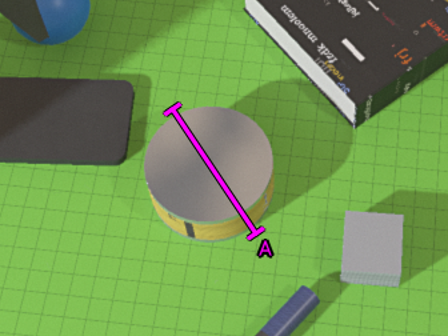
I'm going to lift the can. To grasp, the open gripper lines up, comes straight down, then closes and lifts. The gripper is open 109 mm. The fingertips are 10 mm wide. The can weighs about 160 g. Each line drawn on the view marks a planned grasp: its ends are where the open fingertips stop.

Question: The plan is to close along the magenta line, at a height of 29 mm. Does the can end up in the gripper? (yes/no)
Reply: yes
